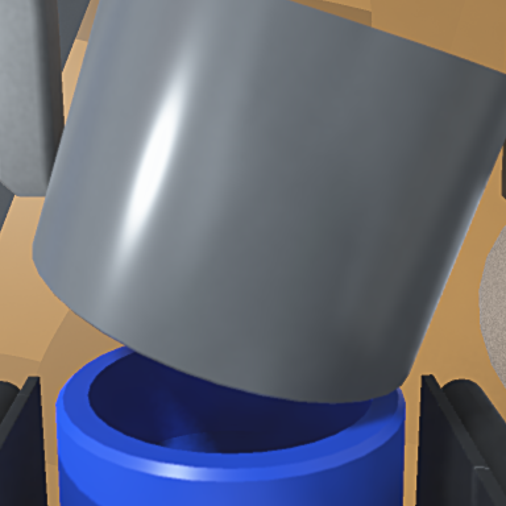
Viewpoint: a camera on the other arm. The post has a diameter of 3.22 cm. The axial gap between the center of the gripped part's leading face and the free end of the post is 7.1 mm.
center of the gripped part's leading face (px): [223, 293]
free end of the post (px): [230, 384]
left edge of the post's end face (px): [66, 385]
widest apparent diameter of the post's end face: 334 px
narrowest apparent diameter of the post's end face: 138 px
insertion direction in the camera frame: [0.01, 0.99, 0.14]
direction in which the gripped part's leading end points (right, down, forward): [-0.30, 0.93, 0.21]
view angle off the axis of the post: 67°
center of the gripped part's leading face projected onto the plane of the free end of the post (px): [223, 361]

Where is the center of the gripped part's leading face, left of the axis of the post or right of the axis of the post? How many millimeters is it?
left, 0.6 mm

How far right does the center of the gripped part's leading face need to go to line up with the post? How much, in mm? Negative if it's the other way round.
0.6

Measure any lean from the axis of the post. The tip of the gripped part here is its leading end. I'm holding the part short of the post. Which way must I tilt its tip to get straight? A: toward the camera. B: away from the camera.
A

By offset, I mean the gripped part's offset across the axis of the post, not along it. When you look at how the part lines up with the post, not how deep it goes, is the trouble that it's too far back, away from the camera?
Yes

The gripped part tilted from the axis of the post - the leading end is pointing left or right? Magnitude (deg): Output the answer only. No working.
left, 18°

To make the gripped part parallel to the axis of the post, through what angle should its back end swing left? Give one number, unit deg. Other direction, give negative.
18
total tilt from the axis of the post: 19°
